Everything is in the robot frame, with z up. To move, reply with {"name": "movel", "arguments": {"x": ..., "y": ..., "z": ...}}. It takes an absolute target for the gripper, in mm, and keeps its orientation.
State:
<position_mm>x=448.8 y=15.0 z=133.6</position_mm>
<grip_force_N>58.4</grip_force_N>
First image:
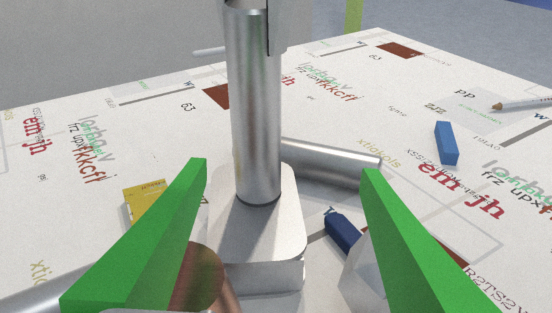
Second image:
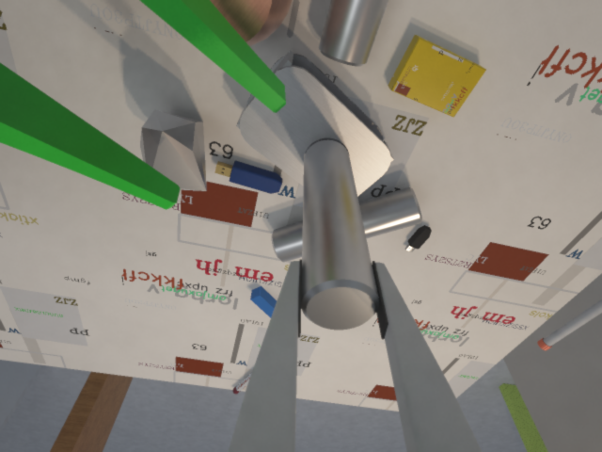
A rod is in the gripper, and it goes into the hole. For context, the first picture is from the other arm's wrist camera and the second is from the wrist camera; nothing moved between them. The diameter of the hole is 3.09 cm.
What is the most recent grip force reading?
58.4 N
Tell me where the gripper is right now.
x=448.8 y=15.0 z=133.6
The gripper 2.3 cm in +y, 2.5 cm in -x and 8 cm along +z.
{"name": "movel", "arguments": {"x": 423.8, "y": 38.0, "z": 213.6}}
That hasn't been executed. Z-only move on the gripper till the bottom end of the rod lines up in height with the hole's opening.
{"name": "movel", "arguments": {"x": 448.8, "y": 15.0, "z": 132.6}}
